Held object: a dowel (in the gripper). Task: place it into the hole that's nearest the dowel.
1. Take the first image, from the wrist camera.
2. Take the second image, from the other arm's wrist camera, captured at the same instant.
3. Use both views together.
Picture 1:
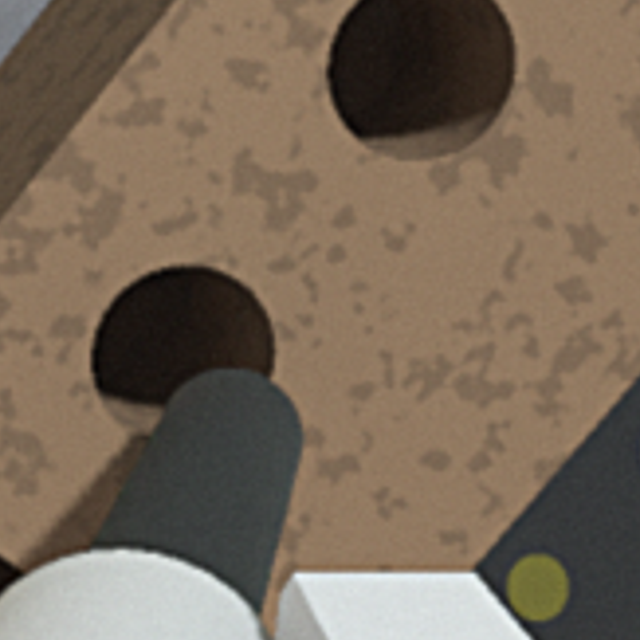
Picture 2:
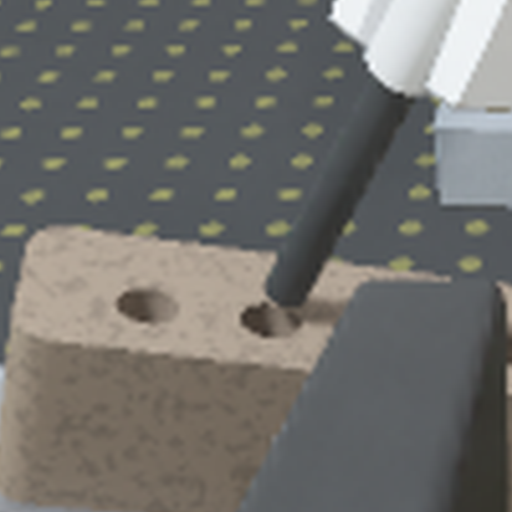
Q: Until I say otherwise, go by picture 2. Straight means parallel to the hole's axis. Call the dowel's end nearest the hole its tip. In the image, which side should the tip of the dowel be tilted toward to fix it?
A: Right

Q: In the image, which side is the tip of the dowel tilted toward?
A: Left

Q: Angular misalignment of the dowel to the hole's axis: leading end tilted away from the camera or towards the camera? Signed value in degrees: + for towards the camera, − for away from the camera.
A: -13

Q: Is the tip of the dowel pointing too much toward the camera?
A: No

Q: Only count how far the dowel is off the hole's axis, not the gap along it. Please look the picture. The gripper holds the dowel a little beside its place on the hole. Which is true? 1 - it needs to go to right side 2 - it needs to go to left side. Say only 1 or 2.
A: 2

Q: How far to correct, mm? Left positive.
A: 1.3 mm

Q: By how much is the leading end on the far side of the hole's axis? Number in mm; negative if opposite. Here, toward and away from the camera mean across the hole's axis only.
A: 3.7

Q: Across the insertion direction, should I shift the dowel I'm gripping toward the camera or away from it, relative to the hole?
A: I should shift it toward the camera.
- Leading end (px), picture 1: [230, 438]
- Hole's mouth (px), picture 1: [183, 356]
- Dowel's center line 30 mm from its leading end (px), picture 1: [174, 582]
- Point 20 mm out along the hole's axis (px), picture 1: [283, 438]
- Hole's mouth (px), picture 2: [270, 320]
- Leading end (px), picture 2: [285, 290]
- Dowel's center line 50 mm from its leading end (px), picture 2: [409, 57]
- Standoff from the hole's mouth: 3.4 mm
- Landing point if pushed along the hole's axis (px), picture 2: [282, 309]
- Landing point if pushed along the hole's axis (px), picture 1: [214, 424]
